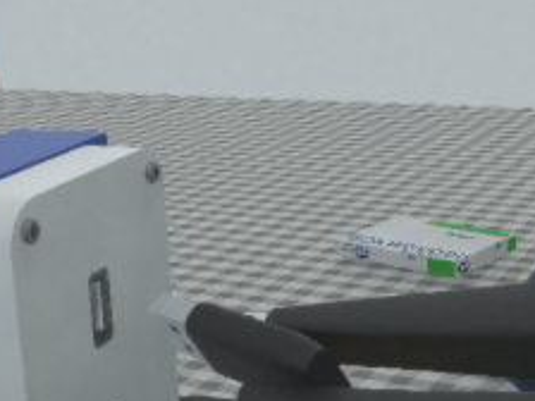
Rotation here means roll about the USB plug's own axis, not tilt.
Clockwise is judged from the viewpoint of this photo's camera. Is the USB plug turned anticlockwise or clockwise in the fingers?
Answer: Anticlockwise
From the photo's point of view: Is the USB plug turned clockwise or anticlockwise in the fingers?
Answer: Anticlockwise
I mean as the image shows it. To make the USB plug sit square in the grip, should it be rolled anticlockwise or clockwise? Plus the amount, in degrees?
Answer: Clockwise, 20°
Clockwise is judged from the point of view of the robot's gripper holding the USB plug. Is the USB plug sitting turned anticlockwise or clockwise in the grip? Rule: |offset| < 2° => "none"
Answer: Anticlockwise
